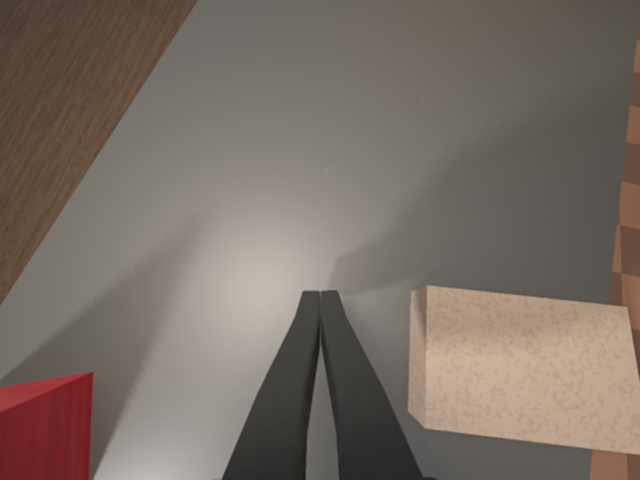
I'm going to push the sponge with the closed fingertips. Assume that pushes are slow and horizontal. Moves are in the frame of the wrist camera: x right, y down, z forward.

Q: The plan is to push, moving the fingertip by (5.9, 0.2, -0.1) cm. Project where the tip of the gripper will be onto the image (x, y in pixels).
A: (443, 308)

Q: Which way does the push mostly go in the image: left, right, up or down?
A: right

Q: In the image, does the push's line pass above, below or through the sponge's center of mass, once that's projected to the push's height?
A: Above it

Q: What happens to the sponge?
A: It slides, and turns clockwise by about 5° (seen from above).

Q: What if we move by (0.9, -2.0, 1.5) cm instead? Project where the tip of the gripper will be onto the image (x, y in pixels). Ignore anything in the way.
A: (337, 260)

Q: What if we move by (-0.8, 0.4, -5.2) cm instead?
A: (294, 354)

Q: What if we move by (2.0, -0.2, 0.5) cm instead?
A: (359, 297)
